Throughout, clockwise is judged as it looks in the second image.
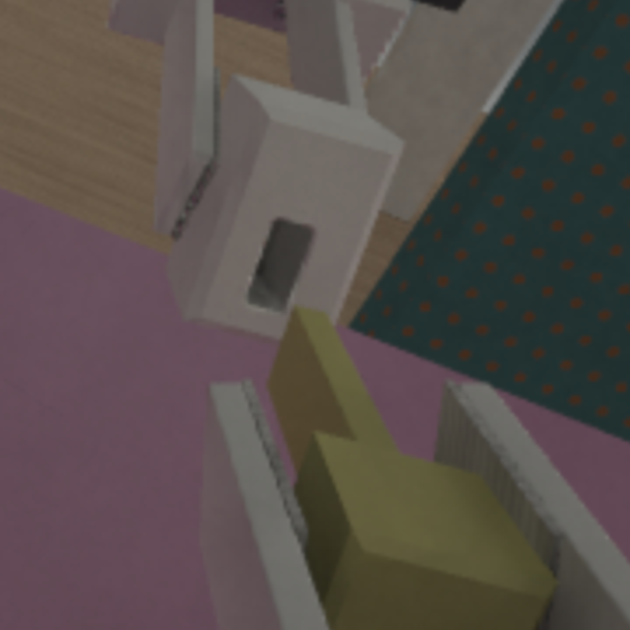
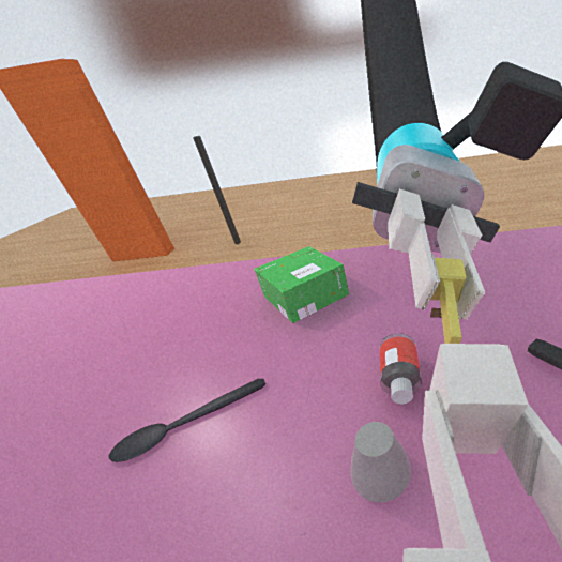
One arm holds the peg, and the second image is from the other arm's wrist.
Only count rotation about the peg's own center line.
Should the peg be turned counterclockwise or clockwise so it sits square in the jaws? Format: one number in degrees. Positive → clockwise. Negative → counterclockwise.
+14.4
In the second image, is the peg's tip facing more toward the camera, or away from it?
Toward
